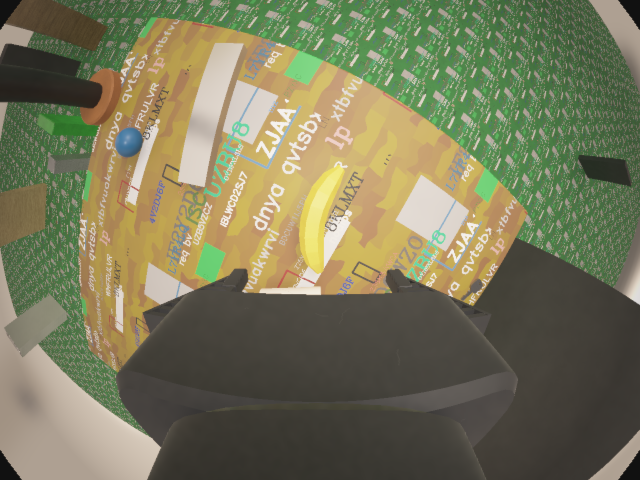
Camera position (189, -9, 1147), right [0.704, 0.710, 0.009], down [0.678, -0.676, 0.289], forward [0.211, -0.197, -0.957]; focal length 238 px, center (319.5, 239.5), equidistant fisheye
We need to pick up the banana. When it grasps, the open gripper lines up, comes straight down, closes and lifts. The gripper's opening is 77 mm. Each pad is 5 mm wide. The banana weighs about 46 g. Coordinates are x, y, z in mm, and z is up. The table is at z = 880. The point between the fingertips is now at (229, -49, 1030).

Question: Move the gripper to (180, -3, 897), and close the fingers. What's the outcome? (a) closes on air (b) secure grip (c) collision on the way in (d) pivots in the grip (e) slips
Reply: a
